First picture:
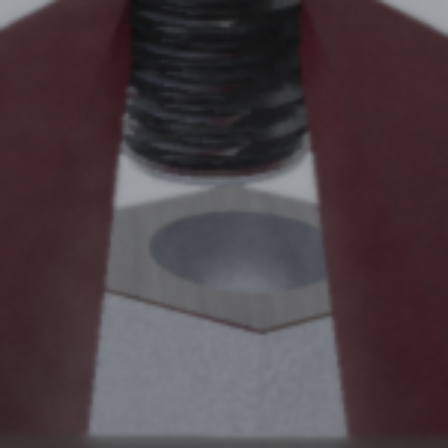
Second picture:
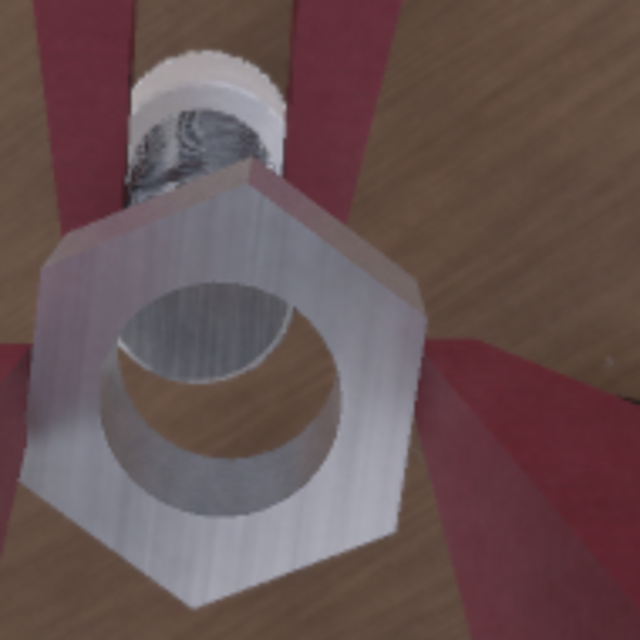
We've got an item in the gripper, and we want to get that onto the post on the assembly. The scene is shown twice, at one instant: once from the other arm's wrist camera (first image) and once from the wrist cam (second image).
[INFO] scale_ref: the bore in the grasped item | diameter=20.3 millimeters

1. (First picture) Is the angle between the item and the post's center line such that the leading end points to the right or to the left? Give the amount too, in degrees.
Right, 3 degrees
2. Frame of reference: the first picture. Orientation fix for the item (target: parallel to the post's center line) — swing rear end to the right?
Yes
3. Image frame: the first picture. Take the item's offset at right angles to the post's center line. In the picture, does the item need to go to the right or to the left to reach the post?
It needs to go to the left.
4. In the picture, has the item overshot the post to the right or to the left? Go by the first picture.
It has overshot to the right.
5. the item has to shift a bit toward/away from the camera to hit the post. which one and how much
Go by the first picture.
toward, 3 mm
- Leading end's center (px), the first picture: x=246, y=249
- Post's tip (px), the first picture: x=215, y=151
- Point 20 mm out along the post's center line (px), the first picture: x=216, y=330
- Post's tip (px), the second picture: x=197, y=290
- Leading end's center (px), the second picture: x=227, y=353
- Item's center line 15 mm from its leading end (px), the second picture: x=220, y=395
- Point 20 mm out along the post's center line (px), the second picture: x=195, y=340
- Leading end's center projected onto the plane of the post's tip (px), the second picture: x=227, y=322
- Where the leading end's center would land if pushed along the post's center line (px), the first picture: x=245, y=140
